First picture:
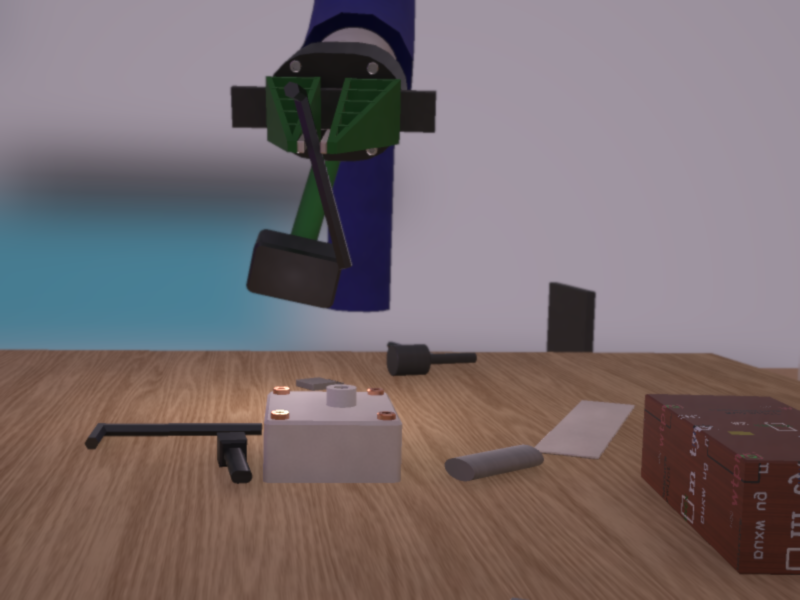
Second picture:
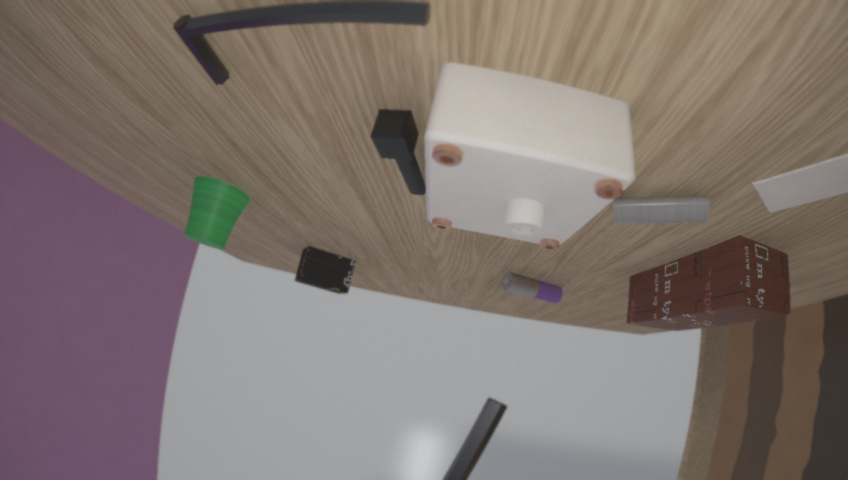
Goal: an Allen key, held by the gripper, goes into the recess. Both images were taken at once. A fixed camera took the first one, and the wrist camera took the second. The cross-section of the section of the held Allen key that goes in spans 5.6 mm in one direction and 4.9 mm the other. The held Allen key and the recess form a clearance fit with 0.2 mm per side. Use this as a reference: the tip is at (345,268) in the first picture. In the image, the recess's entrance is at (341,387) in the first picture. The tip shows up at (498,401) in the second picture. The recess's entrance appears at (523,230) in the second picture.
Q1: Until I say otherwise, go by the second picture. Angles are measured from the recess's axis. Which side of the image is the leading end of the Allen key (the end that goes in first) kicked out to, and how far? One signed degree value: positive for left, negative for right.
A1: -16°
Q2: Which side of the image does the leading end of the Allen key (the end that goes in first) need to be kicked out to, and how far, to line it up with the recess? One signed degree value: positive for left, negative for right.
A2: 16°
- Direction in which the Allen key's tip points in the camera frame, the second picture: [0.46, -0.85, 0.24]
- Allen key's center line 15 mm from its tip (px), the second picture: (470,452)
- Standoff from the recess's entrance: 45.3 mm
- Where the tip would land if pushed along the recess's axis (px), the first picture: (343,387)
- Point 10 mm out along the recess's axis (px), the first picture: (342,361)
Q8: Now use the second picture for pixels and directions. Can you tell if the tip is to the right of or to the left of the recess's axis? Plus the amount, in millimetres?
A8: 0.6 mm right
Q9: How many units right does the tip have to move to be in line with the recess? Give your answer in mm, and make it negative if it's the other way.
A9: -0.6
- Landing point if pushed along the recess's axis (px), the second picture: (525,230)
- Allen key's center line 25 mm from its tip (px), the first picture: (328,203)
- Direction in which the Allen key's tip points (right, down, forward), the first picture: [0.25, 0.96, 0.12]
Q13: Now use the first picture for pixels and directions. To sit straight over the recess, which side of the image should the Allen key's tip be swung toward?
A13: Left
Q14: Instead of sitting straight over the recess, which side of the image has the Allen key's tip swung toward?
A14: Right
